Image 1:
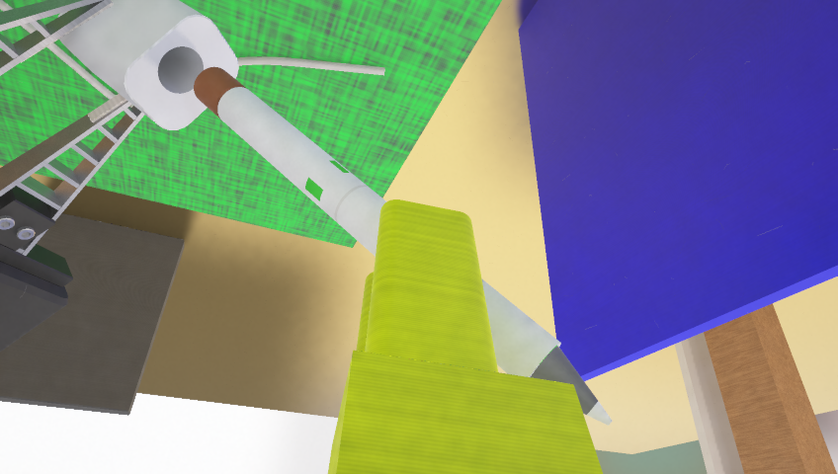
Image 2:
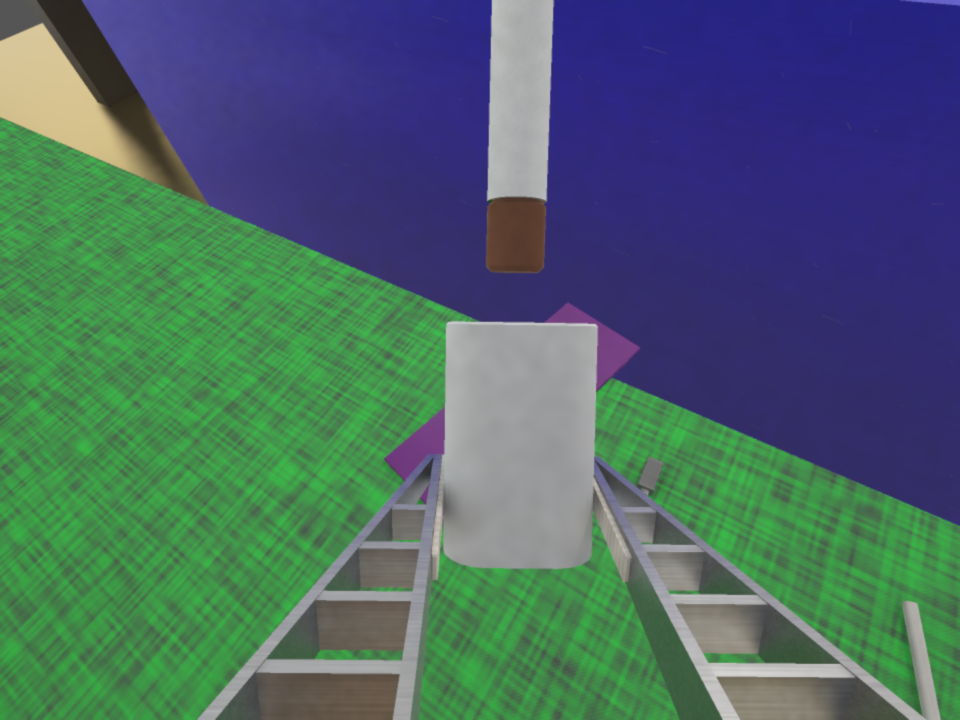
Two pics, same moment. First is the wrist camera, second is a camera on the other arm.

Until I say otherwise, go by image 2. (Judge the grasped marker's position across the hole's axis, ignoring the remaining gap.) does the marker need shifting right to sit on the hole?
no
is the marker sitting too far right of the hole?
yes
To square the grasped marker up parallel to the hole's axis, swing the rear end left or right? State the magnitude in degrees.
1° left
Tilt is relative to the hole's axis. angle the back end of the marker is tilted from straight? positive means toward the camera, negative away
+4°
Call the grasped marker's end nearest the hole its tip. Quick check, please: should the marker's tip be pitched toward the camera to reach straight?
Yes
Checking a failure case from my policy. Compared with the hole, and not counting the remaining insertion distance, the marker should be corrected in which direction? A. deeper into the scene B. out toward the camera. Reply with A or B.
B
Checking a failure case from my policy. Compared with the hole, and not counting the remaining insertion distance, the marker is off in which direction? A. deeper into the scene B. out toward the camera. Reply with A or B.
A
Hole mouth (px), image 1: (181, 70)
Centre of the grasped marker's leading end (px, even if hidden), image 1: (210, 84)
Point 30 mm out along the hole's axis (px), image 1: (244, 114)
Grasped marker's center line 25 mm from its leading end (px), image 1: (260, 126)
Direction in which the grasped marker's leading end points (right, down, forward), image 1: [-0.70, -0.58, 0.41]
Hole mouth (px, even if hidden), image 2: (504, 323)
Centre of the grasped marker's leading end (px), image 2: (514, 272)
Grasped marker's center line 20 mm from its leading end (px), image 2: (517, 166)
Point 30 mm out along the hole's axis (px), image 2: (507, 165)
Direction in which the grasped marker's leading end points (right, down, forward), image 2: [-0.02, 0.99, 0.12]
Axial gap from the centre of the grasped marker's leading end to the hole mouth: 10 mm
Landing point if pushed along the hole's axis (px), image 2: (513, 323)
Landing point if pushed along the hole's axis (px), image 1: (190, 70)
